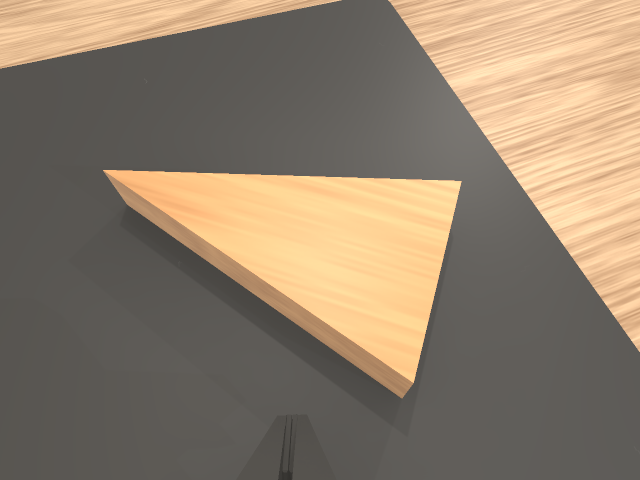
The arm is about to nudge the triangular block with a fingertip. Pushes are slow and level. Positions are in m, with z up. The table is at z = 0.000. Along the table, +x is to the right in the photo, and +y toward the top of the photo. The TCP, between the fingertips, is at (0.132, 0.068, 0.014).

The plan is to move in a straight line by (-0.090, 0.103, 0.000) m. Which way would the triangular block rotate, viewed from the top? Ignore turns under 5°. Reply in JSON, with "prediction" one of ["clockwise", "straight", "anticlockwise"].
{"prediction": "straight"}

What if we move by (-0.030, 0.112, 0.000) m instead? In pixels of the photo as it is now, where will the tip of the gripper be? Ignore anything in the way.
(230, 131)

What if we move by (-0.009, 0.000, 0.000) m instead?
(258, 422)

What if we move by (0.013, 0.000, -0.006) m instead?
(340, 424)

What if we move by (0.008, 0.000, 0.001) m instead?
(320, 421)
